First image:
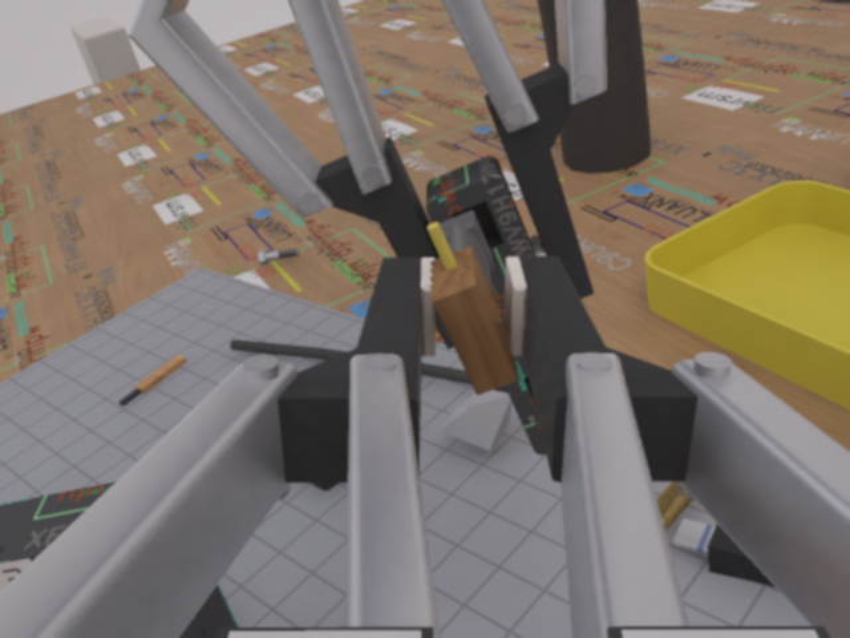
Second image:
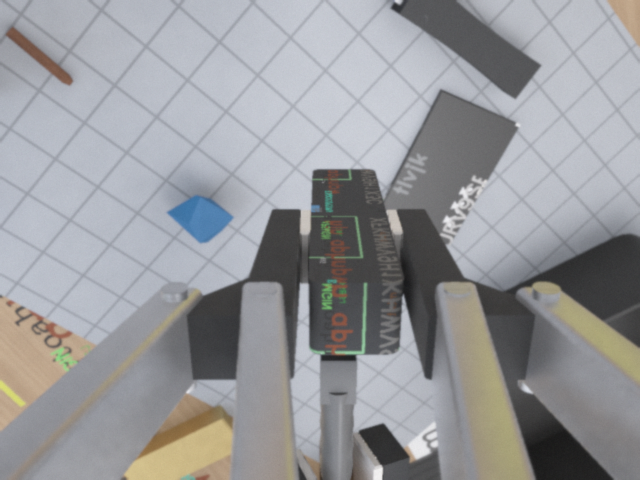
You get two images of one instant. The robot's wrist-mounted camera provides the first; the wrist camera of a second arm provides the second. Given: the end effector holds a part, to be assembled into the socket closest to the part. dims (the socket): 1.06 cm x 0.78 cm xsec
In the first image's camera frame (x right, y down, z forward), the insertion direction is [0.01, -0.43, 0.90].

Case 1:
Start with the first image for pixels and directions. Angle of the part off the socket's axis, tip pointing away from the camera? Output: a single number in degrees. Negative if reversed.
0
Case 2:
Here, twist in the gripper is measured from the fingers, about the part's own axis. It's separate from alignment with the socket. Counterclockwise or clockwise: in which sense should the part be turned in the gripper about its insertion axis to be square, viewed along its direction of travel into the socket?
Clockwise
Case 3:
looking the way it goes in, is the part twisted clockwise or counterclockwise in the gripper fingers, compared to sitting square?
counterclockwise
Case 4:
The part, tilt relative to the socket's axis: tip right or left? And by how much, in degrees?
0°
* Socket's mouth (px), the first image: (478, 229)
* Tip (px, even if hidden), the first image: (465, 237)
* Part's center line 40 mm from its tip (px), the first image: (473, 317)
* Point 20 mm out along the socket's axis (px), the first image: (483, 263)
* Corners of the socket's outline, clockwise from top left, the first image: (452, 215), (486, 201), (503, 244), (470, 257)
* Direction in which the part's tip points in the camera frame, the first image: [0.01, -0.43, 0.90]
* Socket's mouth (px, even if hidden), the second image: (351, 328)
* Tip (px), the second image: (338, 347)
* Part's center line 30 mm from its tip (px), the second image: (336, 458)
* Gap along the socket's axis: 4.1 mm
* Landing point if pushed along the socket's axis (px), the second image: (338, 330)
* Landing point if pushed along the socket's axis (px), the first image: (464, 231)
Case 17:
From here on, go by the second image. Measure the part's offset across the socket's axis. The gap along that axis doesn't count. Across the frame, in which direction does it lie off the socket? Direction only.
left
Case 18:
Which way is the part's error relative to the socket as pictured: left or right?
Left
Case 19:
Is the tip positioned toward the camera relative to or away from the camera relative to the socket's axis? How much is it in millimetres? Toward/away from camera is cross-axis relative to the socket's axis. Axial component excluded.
Toward, 1.0 mm
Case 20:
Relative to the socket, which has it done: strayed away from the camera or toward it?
toward
